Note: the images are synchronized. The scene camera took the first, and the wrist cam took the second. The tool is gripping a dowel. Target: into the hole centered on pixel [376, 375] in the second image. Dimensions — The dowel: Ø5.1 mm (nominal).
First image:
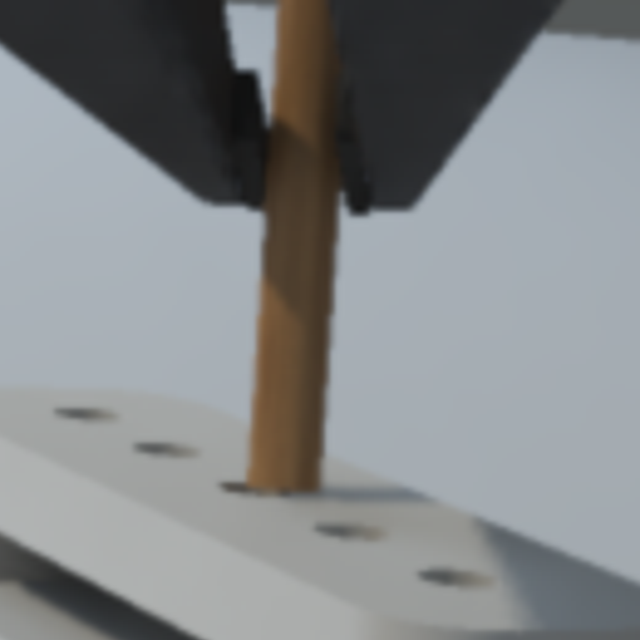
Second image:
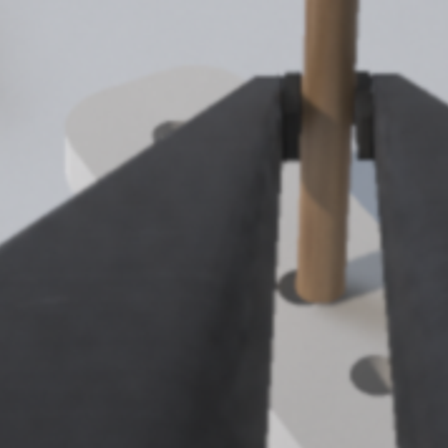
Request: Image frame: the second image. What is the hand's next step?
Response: Tilt the dowel's top 2° to the right and 5° toward the viewer, pivoting on its tip. Shift the dowel 6.5 mm to the right and 10.9 mm toward the viewer. Then push it straight in.
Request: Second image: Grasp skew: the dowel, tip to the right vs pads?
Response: no
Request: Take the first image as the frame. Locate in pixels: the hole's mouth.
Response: (353, 531)
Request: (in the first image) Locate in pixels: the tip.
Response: (283, 487)
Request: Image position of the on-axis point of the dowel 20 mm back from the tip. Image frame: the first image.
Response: (303, 188)
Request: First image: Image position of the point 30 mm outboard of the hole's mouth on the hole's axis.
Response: (398, 61)
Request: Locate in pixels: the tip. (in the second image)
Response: (320, 287)
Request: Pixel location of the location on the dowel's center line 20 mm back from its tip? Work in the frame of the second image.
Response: (327, 128)
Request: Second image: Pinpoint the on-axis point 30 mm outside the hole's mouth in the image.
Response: (403, 141)
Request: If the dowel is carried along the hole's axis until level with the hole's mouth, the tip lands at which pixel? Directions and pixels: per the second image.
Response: (320, 289)
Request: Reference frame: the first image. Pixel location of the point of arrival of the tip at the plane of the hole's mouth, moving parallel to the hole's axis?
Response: (283, 492)
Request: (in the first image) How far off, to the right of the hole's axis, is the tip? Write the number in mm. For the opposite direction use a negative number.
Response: -4.9
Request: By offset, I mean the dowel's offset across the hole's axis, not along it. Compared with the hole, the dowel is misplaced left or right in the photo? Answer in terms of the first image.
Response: Left
